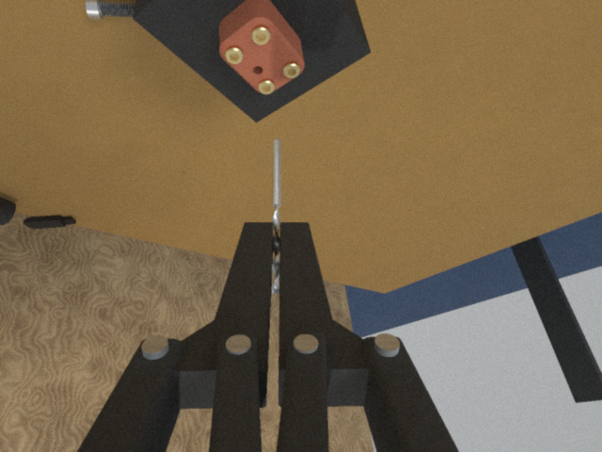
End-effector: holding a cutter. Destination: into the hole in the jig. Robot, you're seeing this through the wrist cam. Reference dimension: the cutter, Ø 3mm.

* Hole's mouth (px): x=257, y=70
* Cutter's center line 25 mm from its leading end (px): x=276, y=210
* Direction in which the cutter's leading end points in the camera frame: [-0.01, -0.98, 0.18]
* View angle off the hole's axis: 39.2°
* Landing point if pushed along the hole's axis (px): x=269, y=68
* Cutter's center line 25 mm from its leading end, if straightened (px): x=283, y=201
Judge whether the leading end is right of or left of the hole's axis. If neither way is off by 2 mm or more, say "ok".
Right
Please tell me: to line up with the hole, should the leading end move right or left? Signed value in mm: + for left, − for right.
+4.6
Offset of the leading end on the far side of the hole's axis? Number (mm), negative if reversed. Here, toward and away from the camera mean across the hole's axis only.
-0.9
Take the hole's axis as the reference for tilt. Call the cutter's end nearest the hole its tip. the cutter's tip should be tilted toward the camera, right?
no
